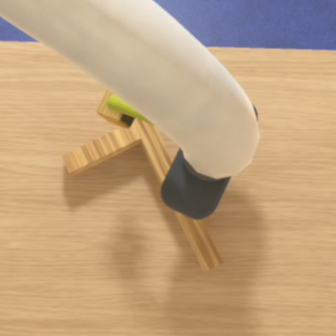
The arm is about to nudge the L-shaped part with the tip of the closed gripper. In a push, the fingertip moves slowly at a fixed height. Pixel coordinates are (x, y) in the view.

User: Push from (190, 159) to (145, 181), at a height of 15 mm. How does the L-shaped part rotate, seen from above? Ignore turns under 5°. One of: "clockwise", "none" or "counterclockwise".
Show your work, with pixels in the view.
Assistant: In the view, it goes mostly left.
The center of mass is at (152, 178).
The push's line passes through the center of mass.
Pushing left, through the center of mass, slides it with almost no turn.
Answer: none
